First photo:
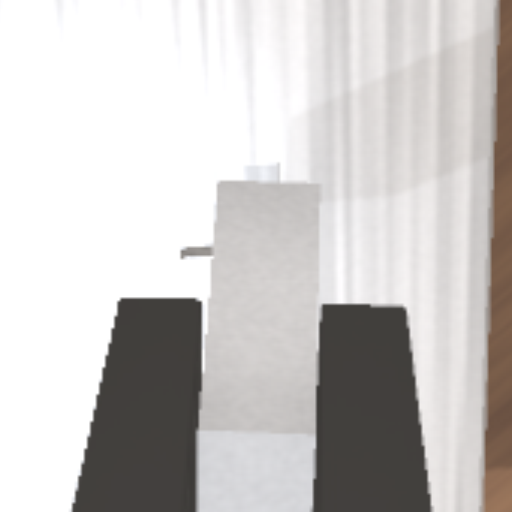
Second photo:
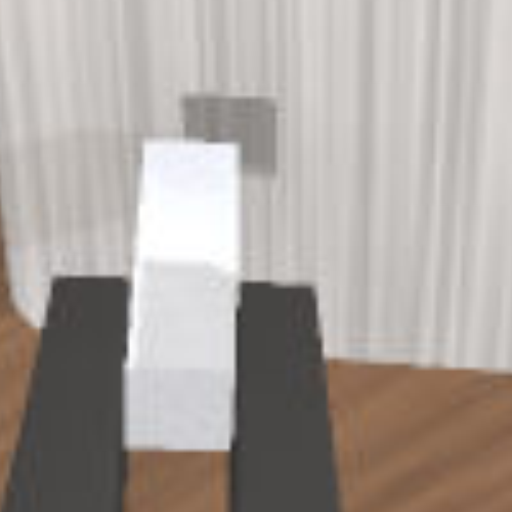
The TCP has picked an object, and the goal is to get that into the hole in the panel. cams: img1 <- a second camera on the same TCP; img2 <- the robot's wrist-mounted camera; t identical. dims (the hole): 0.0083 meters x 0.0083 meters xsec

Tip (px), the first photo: (267, 223)
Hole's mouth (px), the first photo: (228, 211)
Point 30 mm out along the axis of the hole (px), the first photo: (263, 440)
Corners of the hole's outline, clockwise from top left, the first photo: (174, 171), (278, 163), (281, 250), (179, 258)
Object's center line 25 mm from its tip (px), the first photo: (257, 430)
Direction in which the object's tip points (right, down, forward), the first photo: [0.10, -0.62, 0.78]
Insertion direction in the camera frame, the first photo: [-0.02, -0.58, 0.82]
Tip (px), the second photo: (190, 180)
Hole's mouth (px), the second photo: (229, 135)
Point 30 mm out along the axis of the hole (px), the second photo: (175, 368)
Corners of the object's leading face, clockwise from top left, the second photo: (144, 140), (238, 143), (235, 219), (143, 216)
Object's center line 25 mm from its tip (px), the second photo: (181, 368)
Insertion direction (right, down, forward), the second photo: [0.22, -0.65, 0.73]
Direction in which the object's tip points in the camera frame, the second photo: [0.10, -0.62, 0.78]
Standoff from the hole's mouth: 4.6 mm
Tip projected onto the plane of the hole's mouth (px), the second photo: (198, 148)
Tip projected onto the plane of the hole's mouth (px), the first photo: (262, 192)
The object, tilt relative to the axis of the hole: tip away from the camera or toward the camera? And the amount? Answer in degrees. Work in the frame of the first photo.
Toward, 1.7°
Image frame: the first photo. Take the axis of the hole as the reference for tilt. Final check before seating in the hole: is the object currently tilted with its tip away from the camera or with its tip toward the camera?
It is tilted with its tip 1.7° toward the camera.
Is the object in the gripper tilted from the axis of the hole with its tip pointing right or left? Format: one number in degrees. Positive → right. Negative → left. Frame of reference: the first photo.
7.4
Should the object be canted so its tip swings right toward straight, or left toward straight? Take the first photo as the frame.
Left
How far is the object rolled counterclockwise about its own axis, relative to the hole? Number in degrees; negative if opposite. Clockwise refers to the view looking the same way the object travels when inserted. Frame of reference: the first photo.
-3.1
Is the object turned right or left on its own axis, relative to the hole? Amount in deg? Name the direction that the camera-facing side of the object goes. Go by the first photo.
Right, 3.1°
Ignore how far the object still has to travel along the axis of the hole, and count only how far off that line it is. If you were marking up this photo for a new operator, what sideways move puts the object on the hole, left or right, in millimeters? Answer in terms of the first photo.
Left, 2.9 mm
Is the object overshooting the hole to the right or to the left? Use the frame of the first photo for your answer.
right
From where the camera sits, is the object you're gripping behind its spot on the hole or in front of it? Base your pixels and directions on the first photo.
In front
